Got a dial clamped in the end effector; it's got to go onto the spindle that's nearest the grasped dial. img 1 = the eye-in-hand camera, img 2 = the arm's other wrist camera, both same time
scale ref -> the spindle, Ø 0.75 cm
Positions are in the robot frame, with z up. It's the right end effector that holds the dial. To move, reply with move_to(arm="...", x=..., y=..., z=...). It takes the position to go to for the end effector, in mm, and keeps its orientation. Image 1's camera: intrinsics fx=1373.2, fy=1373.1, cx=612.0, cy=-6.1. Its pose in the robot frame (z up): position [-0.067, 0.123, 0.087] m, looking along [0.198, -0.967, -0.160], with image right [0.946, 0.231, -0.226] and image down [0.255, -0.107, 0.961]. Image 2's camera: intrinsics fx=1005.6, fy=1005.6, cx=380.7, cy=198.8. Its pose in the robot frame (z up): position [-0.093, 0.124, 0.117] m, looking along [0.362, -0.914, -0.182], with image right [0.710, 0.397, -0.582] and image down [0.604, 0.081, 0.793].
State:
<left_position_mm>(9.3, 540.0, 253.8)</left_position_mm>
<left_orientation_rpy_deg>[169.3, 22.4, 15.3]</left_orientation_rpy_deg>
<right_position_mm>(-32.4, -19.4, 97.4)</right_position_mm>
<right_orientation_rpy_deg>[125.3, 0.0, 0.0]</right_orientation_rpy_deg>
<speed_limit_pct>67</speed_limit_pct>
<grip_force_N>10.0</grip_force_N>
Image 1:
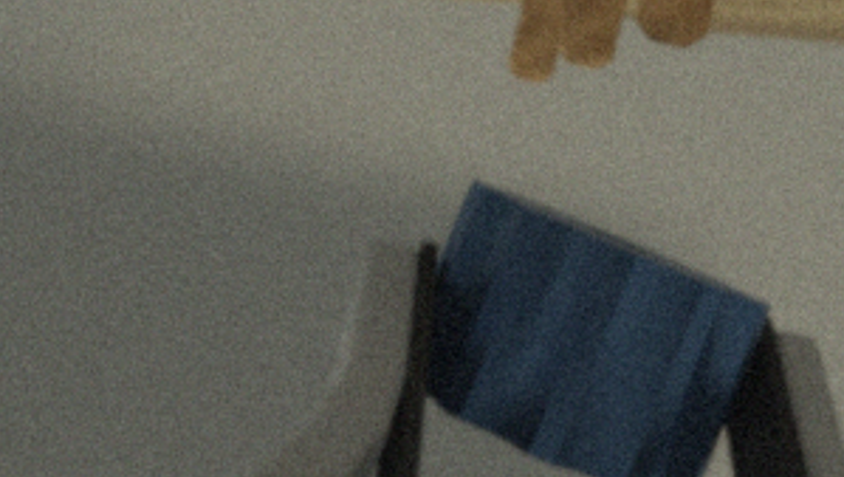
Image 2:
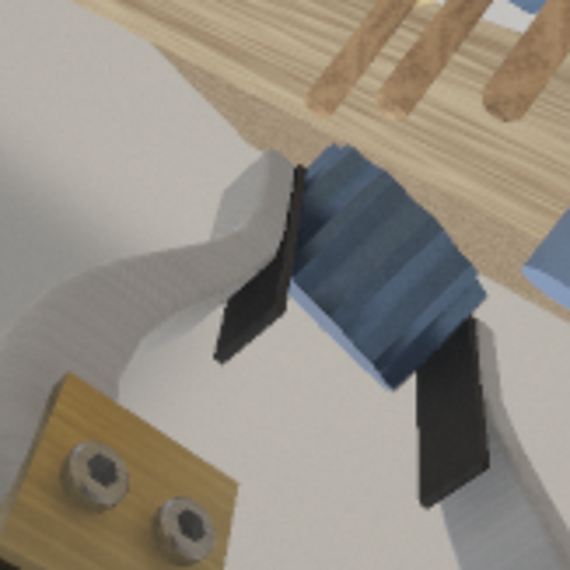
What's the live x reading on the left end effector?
9.3 mm
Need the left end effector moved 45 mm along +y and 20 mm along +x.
move_to(arm="left", x=29.3, y=585.0, z=253.8)
